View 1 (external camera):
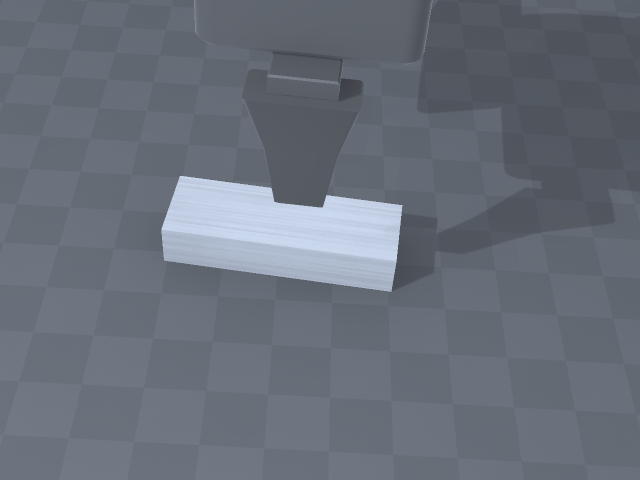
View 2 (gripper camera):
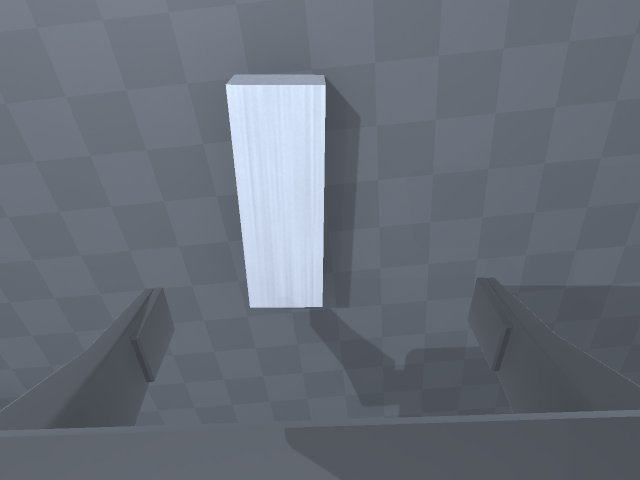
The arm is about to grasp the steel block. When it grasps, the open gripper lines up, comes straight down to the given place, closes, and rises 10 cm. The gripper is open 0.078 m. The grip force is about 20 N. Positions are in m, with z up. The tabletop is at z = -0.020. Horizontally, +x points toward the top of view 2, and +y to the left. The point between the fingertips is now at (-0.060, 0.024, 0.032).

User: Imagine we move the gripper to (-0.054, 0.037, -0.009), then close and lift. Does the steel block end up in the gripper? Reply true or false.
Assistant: true

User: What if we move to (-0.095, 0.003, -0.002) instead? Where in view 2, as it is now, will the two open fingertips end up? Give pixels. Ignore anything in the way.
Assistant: (270, 317) and (478, 311)
